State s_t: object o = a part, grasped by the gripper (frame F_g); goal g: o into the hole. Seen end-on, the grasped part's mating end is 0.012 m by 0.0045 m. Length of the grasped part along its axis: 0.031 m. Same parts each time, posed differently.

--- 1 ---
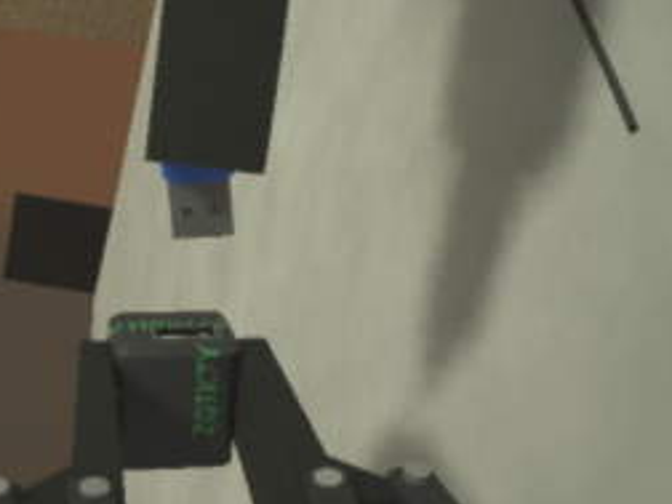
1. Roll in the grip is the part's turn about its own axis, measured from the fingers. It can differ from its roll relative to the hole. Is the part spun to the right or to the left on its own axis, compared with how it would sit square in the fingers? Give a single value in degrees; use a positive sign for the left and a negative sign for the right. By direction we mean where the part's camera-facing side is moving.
+5
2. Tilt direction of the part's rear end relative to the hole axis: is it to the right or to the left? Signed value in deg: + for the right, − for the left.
-7
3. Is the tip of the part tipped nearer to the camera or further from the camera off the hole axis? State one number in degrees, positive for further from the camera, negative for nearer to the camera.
+7
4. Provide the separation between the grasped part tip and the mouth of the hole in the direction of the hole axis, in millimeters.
22.0 mm

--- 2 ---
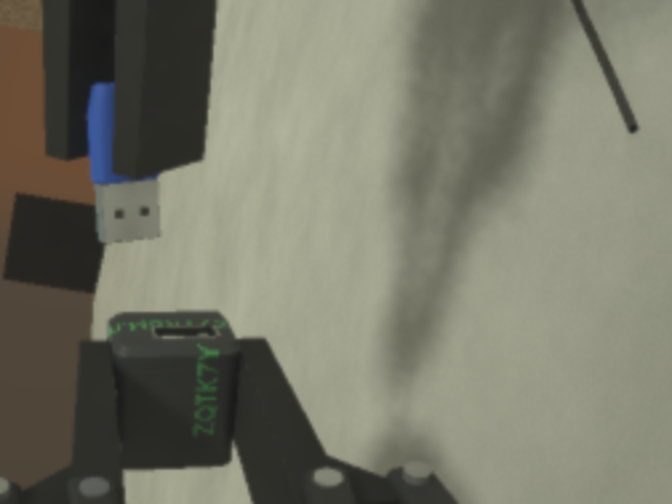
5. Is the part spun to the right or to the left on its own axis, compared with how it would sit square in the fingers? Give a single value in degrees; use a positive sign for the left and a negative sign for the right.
+31
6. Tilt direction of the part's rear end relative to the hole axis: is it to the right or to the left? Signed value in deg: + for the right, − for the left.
-5
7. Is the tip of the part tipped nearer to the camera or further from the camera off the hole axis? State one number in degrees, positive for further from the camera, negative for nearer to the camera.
-7
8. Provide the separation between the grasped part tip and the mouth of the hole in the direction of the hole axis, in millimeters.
18.5 mm

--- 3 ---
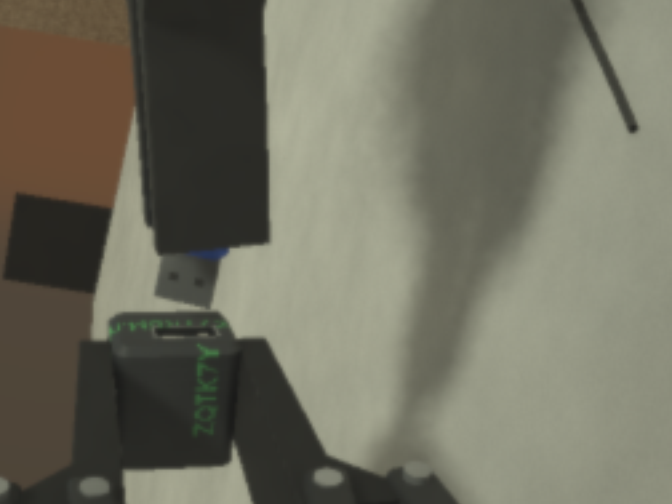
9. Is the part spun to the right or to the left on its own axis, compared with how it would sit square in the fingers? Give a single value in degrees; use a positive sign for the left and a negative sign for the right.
+17
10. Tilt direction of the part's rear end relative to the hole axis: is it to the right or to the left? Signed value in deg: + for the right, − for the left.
+8
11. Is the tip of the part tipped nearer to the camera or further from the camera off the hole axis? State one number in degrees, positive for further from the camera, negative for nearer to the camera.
+9
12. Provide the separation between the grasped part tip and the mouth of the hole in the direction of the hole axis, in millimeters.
5.9 mm

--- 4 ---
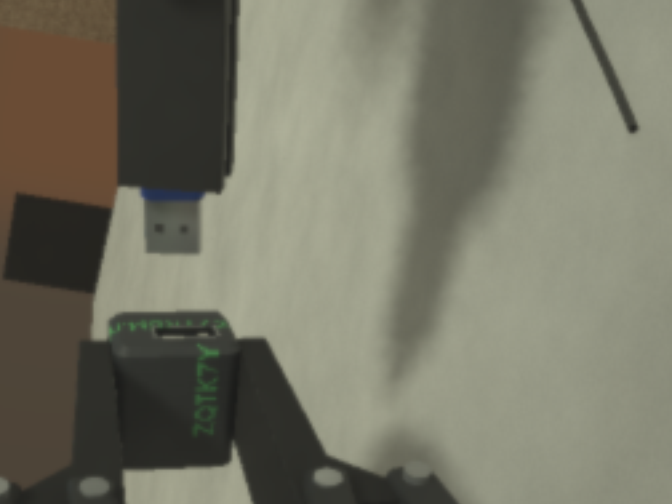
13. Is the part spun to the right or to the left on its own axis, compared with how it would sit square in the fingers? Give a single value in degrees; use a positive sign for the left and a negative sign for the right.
0
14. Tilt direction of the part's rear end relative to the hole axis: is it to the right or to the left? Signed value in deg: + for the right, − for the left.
-3
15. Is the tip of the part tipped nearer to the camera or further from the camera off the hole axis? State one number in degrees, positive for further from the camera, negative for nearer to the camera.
-2
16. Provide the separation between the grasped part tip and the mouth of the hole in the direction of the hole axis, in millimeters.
12.2 mm

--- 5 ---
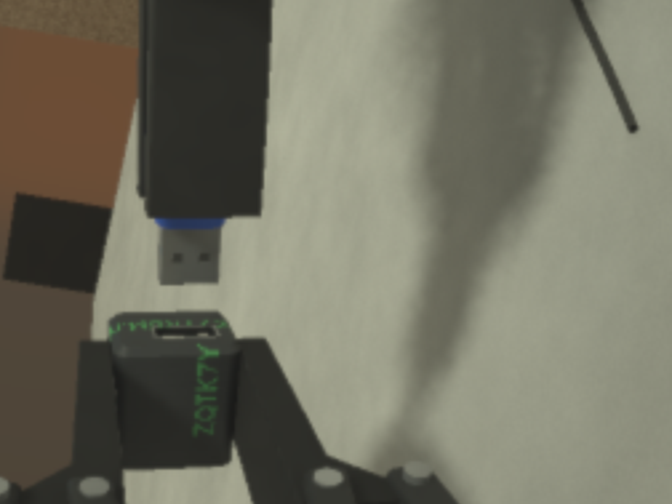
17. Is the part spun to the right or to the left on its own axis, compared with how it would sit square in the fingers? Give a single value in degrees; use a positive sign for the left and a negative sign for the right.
0
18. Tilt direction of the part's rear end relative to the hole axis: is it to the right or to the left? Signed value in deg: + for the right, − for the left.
0
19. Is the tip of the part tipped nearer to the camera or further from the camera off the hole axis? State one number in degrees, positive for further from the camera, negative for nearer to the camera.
0
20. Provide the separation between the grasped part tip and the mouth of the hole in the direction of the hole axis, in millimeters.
11.2 mm

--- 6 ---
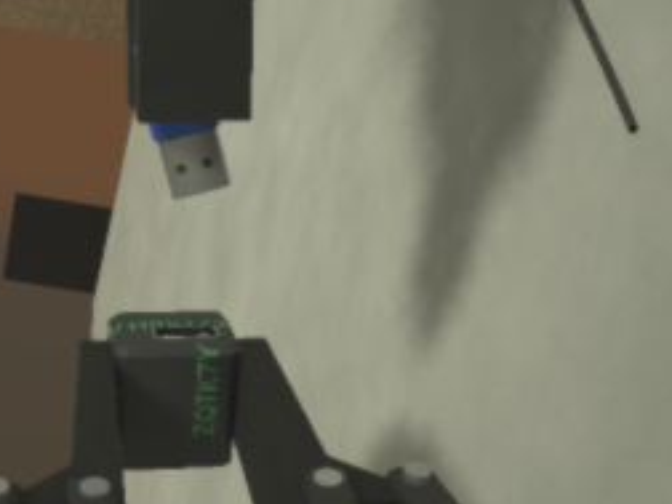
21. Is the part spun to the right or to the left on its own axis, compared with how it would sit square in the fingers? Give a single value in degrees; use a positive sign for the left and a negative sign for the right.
+15
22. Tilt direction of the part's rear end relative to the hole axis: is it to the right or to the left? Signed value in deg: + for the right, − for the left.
-17
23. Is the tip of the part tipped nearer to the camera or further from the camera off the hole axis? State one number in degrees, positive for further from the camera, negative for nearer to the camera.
-3
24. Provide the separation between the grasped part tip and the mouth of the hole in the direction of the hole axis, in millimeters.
28.6 mm

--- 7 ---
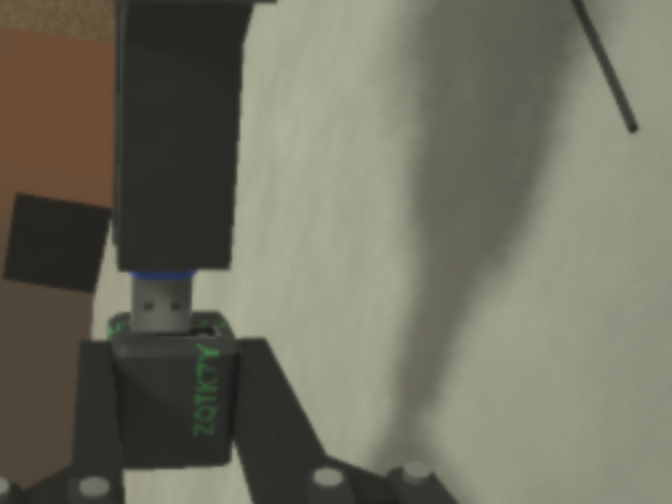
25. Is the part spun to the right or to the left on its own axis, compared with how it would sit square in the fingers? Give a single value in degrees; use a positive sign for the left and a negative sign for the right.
0
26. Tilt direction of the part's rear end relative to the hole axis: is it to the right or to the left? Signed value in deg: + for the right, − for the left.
0
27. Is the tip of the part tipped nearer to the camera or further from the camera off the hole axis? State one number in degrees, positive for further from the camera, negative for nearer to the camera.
0
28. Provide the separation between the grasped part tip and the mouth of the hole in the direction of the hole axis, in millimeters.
0.9 mm

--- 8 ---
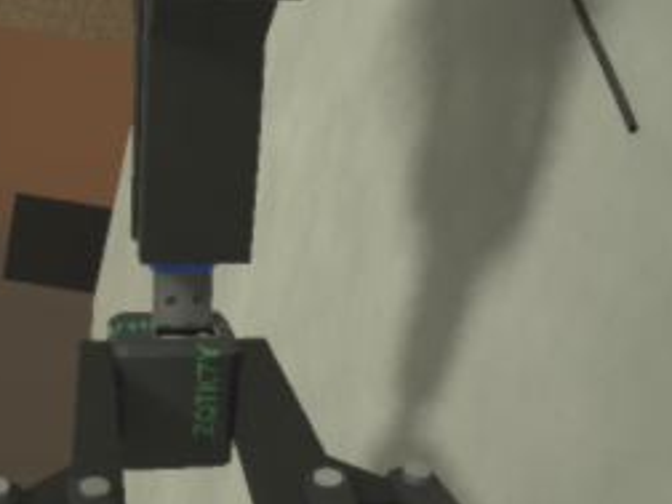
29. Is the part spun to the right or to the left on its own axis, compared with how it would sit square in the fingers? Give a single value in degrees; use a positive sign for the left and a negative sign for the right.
0
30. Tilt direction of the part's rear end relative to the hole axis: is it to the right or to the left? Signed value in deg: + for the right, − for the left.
-2
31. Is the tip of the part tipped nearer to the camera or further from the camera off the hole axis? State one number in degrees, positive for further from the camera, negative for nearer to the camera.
+1
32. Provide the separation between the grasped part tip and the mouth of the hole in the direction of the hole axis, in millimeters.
1.4 mm
